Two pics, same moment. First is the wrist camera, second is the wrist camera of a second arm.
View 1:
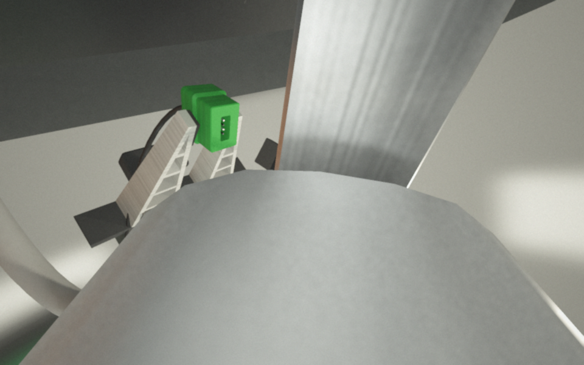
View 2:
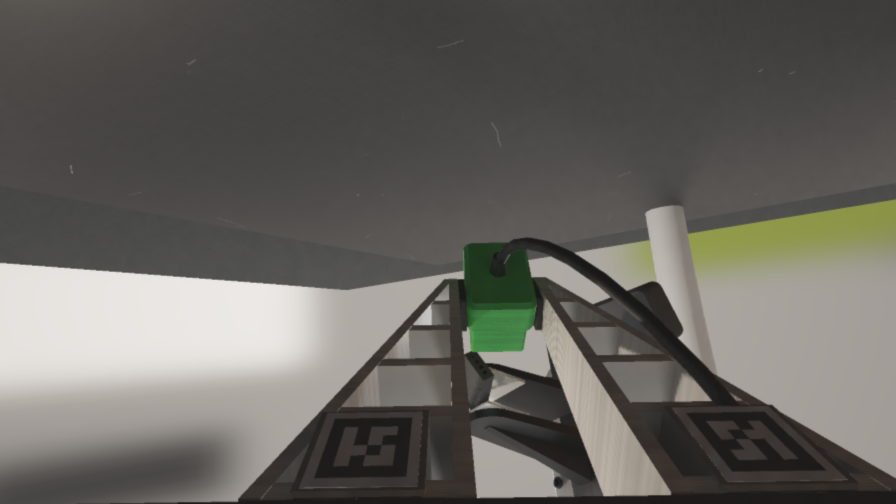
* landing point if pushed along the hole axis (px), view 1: [232, 129]
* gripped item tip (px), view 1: [262, 150]
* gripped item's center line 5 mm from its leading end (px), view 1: [270, 155]
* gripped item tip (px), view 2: [479, 364]
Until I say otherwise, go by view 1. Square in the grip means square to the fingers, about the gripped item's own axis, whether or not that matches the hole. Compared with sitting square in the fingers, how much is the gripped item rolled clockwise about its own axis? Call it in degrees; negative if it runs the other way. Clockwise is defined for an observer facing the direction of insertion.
30
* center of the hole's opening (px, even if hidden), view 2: [494, 321]
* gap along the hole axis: 23 mm
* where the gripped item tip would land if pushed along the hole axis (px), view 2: [481, 324]
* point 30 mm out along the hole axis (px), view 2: [489, 371]
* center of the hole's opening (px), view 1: [225, 128]
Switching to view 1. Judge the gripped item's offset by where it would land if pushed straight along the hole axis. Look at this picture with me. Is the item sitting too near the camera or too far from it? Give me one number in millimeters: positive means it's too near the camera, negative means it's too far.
-4 mm
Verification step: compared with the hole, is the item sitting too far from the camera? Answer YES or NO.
YES
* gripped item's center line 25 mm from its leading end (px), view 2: [472, 399]
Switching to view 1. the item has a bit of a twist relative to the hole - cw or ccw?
cw
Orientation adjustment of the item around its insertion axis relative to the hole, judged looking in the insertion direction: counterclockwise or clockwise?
counterclockwise
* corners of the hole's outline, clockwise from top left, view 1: [221, 116], [230, 115], [229, 139], [220, 141]
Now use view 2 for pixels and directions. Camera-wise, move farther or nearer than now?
Farther
